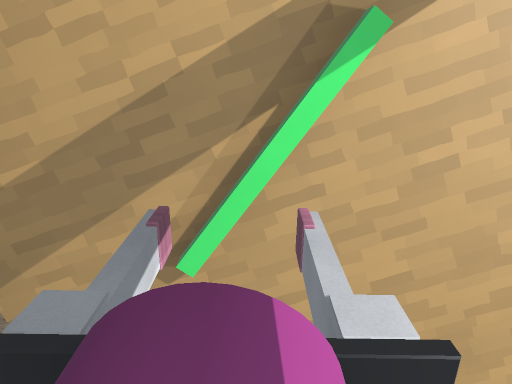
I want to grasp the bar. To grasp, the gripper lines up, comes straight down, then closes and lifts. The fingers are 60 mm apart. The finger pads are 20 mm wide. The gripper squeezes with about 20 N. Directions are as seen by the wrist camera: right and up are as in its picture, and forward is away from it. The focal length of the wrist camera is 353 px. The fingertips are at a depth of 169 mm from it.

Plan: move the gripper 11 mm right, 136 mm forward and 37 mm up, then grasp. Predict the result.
It's held firmly, and lifts cleanly.

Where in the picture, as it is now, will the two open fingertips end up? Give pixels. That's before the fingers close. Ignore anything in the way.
(222, 169) and (291, 170)

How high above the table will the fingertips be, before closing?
7 mm

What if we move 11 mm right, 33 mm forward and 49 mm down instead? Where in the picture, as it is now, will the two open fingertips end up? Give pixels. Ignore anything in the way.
(203, 308) and (308, 309)

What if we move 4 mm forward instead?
(173, 227) and (295, 229)

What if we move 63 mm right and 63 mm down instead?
(302, 359) and (427, 360)

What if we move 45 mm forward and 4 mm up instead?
(188, 214) and (287, 215)
